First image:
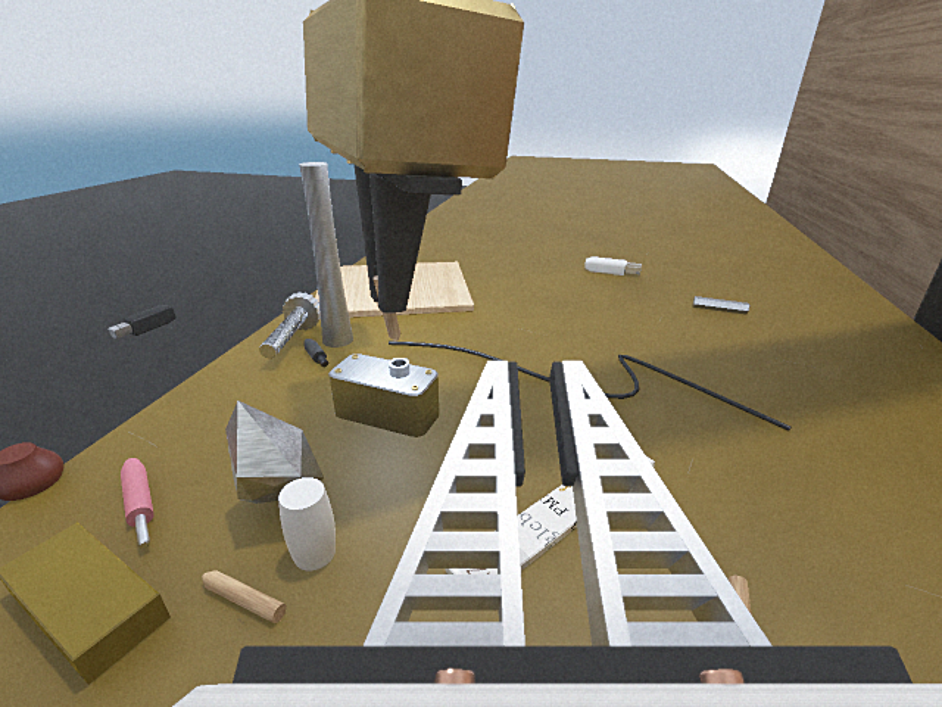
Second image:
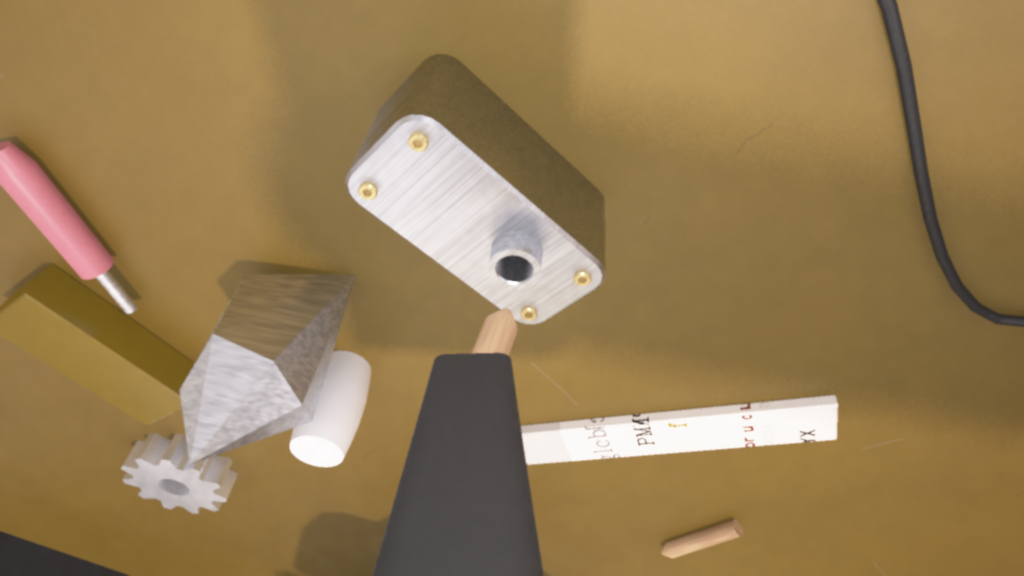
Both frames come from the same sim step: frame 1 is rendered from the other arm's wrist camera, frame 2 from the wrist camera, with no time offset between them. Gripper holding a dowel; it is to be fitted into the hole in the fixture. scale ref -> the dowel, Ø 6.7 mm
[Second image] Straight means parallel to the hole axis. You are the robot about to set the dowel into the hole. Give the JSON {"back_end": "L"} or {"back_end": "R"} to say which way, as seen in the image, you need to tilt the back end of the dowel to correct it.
{"back_end": "R"}
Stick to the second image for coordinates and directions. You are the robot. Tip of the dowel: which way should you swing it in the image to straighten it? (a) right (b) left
b
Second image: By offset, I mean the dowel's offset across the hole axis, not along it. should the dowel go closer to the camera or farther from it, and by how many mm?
farther from the camera, 0.6 mm
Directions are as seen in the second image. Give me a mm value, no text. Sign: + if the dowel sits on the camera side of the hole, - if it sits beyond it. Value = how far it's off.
0.6
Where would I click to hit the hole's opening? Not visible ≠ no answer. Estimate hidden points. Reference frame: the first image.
(398, 362)
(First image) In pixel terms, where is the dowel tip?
(396, 340)
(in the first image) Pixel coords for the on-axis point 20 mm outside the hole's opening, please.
(396, 330)
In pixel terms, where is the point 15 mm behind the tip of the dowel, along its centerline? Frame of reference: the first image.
(390, 316)
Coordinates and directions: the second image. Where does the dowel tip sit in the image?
(506, 311)
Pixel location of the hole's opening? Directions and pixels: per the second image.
(514, 270)
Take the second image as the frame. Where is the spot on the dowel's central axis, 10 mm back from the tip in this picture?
(492, 347)
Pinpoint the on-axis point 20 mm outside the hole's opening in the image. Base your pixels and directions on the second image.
(504, 338)
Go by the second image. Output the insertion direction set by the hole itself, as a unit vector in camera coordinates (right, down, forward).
[0.10, -0.68, 0.73]
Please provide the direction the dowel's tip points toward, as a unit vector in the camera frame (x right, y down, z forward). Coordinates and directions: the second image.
[0.26, -0.66, 0.71]
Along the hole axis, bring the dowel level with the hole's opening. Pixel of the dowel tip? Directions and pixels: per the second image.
(513, 267)
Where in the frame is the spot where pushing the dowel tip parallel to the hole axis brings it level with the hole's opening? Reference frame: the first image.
(398, 362)
